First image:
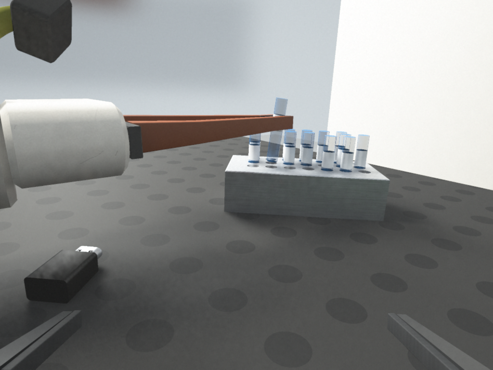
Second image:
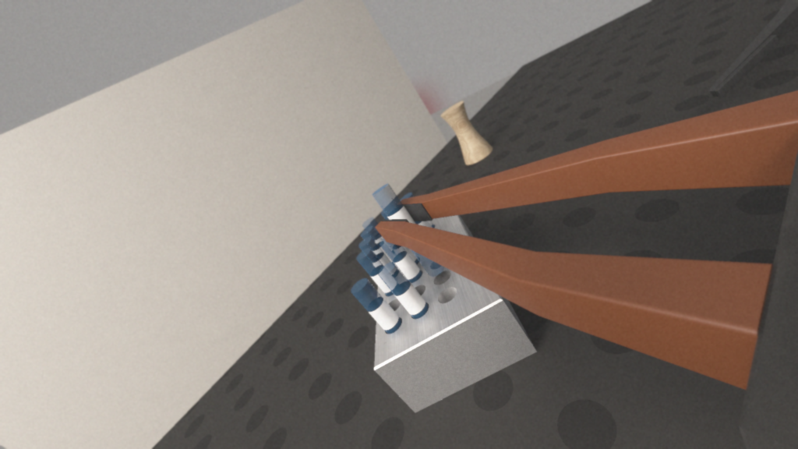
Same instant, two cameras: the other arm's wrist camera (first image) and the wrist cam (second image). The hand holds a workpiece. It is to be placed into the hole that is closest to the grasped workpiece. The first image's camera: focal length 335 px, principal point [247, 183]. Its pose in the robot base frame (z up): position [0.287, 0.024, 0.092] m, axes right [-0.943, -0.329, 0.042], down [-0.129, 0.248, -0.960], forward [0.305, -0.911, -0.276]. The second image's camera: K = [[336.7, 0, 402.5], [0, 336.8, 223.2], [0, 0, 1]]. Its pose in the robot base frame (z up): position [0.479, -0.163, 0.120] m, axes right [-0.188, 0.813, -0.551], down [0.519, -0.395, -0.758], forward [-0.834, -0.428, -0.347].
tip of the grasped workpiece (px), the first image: [271, 161]
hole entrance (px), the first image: [271, 166]
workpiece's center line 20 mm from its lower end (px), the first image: [275, 136]
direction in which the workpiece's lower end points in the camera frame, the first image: [-0.14, 0.95, 0.28]
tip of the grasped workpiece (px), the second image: [437, 271]
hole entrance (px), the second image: [442, 277]
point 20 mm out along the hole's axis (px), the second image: [420, 247]
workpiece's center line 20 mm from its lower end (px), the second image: [414, 238]
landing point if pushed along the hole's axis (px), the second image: [442, 277]
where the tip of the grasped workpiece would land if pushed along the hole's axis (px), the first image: [271, 166]
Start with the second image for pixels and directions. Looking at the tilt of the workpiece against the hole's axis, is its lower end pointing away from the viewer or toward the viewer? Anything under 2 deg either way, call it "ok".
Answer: toward
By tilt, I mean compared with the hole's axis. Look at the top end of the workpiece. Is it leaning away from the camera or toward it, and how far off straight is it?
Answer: Away from the camera, 5 degrees
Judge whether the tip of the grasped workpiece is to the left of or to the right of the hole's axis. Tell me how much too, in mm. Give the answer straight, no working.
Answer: 0.1 mm left
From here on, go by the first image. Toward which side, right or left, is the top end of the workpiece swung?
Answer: right
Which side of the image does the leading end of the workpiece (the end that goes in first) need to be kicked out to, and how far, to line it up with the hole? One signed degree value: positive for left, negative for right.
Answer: -6°
